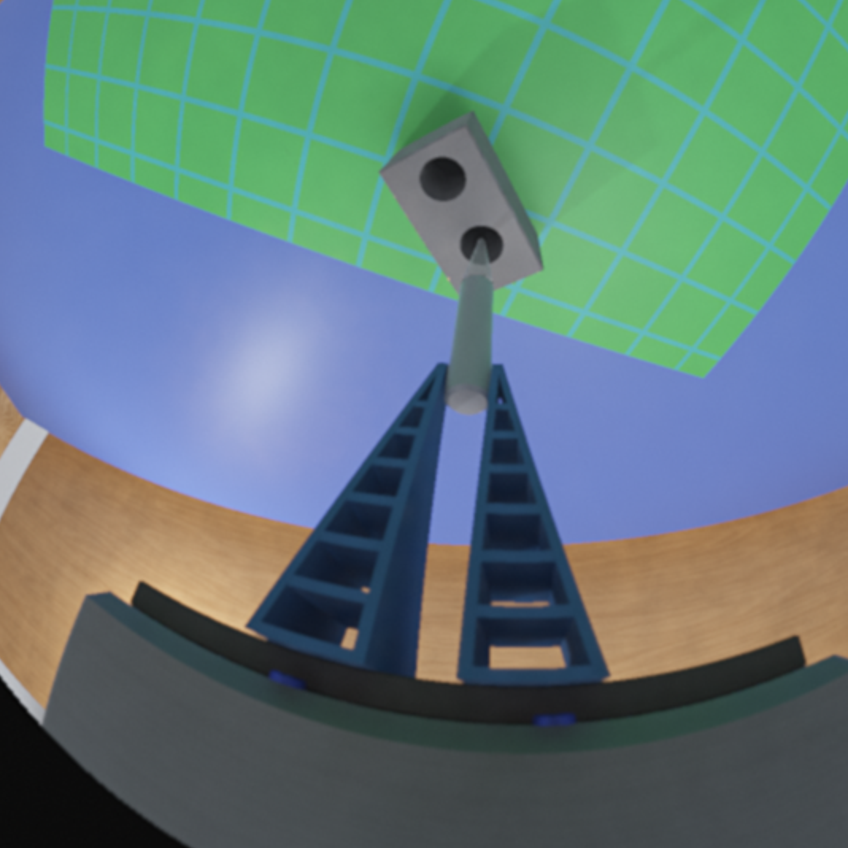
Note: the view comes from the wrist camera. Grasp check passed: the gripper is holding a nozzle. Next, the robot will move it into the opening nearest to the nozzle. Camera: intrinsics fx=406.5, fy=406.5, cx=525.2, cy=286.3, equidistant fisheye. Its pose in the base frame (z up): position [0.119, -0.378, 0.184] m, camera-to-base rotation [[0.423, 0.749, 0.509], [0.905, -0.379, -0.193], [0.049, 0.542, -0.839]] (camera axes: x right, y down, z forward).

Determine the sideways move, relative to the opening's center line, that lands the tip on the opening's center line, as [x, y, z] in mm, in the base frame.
[2.5, -1.4, 0.0]
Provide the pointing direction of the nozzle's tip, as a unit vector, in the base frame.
[0.00, 0.00, -1.00]
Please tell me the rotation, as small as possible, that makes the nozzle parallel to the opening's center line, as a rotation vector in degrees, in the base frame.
[0, 0, 0]
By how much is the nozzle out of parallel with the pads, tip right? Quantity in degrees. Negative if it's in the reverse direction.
-3
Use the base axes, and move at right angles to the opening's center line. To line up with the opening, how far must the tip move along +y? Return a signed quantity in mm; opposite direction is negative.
-1
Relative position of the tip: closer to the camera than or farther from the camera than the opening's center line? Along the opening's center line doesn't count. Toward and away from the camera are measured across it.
Closer
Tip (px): (481, 240)
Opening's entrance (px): (481, 245)
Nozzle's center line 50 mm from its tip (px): (474, 316)
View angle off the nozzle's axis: 27 degrees
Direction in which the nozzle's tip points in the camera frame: [-0.05, -0.54, 0.84]
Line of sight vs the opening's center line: 27 degrees
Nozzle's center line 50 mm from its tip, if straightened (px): (474, 316)
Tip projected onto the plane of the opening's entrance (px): (481, 239)
